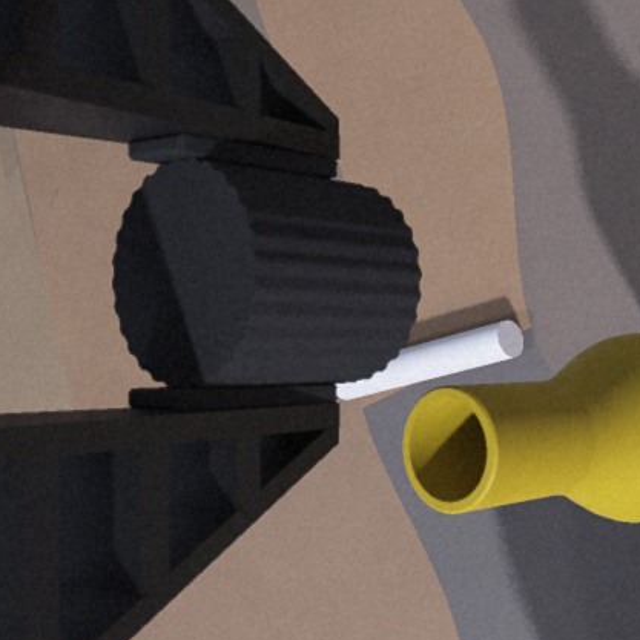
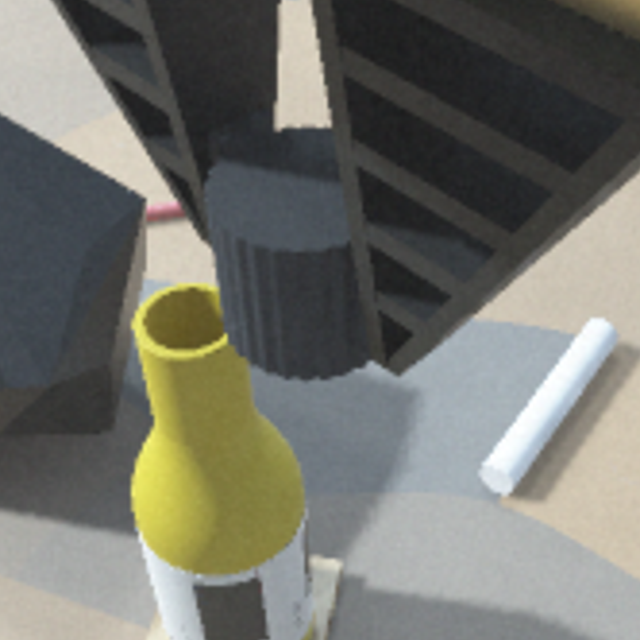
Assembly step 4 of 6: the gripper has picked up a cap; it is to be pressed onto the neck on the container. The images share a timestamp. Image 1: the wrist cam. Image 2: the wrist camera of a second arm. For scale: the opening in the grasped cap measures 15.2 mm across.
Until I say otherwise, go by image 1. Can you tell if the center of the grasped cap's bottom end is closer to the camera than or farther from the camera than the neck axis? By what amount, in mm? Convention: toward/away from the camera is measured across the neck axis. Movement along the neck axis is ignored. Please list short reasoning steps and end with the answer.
Image 1: leading end at (349, 283), neck at (447, 449)
Image 2: leading end at (311, 315), neck at (188, 318)
Let g be the gap along the axis, d the offset away from image 1's camera, and s the offset downward in image 1
s ≈ -17.4 mm
In image 1 it looks 7.8 mm out along the axis: 0.7 g + 0.71 d + 0.07 s = 7.8
In image 2 it looks 13.7 mm across the axis (right is positive): 0.81 d - 0.58 s = 13.7
Solving: g = 8.4 mm, d = 4.5 mm
Answer: 4.5 mm farther
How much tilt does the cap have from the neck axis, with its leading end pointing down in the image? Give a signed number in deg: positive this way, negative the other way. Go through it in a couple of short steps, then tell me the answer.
Leading end at (349, 283)
10 mm back along its center line: (262, 278)
If it were straight, that would be at (262, 278)
The difference has a component of 0.0 px up in the image
At about 10.8 px/mm, that's 0.0 / 10.8 = 0.0 mm
Its back end leans asin(0.0 / 10) = 0° that way
Answer: 0
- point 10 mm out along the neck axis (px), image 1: (372, 458)
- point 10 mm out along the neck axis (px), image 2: (177, 256)
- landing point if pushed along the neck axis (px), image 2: (314, 368)
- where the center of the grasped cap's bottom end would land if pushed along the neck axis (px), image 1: (412, 287)
